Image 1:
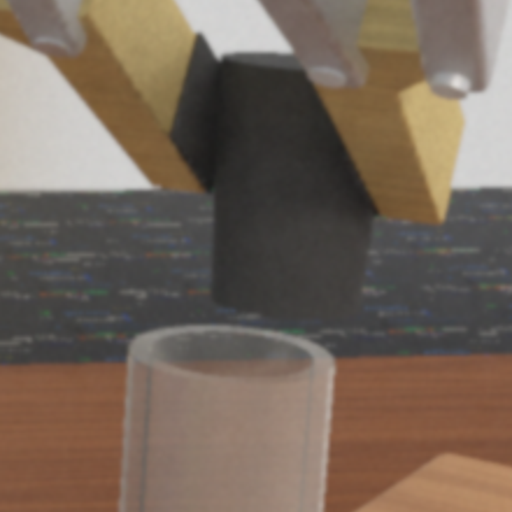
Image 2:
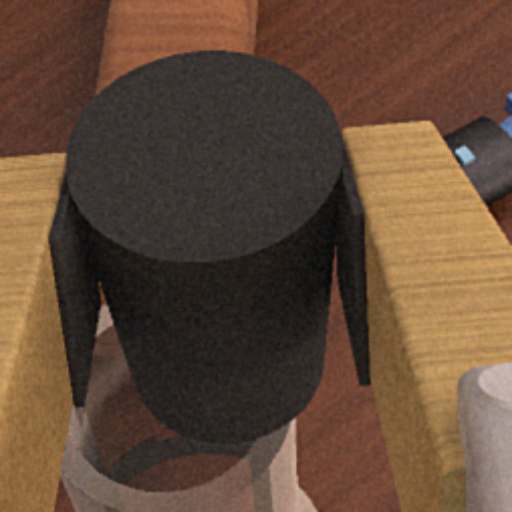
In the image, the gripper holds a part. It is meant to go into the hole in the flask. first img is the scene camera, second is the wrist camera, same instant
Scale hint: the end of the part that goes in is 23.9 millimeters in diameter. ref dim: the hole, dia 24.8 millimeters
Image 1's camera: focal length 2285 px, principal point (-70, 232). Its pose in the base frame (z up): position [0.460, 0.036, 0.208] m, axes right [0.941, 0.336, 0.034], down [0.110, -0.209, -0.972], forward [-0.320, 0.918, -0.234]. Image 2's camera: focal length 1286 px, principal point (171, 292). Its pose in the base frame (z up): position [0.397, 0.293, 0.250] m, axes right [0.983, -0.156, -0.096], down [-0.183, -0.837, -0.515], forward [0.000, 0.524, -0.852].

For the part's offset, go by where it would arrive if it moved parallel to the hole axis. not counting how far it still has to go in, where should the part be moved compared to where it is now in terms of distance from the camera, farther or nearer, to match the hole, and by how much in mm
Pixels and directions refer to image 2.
farther, 1.1 mm

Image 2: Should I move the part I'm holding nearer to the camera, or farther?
I should move it farther.

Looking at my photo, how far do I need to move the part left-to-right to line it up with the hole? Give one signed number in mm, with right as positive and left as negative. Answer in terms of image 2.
-7.8 mm

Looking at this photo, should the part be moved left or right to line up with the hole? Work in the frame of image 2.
It should be moved left.

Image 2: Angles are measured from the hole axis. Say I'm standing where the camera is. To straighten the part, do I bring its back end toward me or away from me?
Toward
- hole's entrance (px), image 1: (231, 353)
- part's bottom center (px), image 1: (285, 303)
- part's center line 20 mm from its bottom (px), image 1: (297, 170)
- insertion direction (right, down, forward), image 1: [-0.03, 0.97, 0.23]
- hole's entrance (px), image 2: (166, 396)
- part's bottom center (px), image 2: (227, 357)
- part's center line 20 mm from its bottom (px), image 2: (214, 254)
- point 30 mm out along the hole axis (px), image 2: (136, 263)
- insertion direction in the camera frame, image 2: [0.10, 0.52, 0.85]
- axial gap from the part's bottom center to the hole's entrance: 9.1 mm
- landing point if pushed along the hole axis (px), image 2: (231, 393)
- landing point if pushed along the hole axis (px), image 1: (280, 362)
